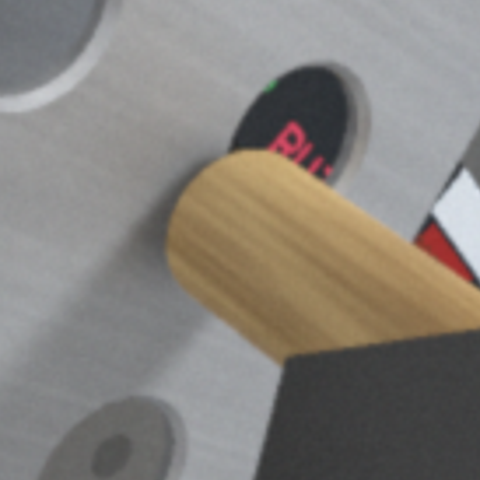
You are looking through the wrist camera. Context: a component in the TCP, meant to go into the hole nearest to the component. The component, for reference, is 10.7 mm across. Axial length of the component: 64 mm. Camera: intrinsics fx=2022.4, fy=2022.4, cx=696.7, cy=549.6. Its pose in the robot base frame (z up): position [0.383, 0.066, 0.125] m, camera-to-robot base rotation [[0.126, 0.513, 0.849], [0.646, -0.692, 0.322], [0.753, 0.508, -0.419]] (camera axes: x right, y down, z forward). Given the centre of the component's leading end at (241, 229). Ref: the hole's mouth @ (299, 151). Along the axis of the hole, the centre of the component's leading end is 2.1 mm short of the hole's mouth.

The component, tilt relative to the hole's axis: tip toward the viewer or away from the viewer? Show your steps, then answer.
If it were straight, the component would be seen about 50° from end-on
It's seen about 40° from end-on
Its rear end leans 50 - 40 = 10° toward the viewer, so its tip points away from the viewer
Answer: away
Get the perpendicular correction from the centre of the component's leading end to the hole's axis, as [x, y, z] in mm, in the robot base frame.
[0.5, 6.9, 0.0]
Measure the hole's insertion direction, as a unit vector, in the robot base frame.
[0.00, 0.00, -1.00]
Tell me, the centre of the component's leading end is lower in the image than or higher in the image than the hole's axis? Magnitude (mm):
lower, 6.2 mm
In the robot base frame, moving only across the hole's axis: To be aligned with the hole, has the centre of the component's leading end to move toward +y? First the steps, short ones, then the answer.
Move toward the bottom of the picture ≈ -6.2 mm, along [0.39, -0.92, 0.00]
Move away from the viewer ≈ 3.1 mm, along [0.92, 0.39, 0.00]
y: -6.2 × -0.92 + 3.1 × 0.39 = 6.9 mm
Answer: yes
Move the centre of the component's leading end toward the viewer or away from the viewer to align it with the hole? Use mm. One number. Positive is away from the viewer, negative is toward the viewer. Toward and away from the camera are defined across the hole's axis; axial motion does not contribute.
3.1
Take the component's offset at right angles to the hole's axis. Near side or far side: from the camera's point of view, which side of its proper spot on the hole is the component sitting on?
Near side
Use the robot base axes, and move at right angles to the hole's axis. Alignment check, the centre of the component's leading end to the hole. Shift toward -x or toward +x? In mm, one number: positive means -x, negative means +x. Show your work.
Move toward the bottom of the picture ≈ -6.2 mm, along [0.39, -0.92, 0.00]
Move away from the viewer ≈ 3.1 mm, along [0.92, 0.39, 0.00]
x: -6.2 × 0.39 + 3.1 × 0.92 = 0.4 mm
Answer: -0.4
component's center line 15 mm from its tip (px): (378, 330)
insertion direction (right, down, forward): [-0.75, -0.51, 0.42]
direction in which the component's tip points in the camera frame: [-0.67, -0.49, 0.56]
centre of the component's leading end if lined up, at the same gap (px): (321, 165)
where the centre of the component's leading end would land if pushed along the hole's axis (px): (220, 214)
